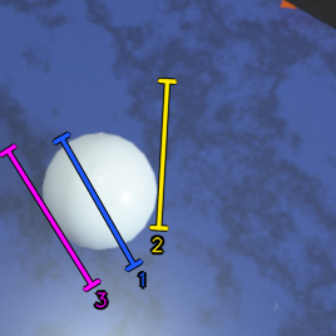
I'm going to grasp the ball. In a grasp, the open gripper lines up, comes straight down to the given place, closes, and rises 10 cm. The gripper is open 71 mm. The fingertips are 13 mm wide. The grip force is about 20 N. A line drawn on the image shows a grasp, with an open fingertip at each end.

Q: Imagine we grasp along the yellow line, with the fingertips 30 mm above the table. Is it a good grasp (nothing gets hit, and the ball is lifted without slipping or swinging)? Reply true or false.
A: false
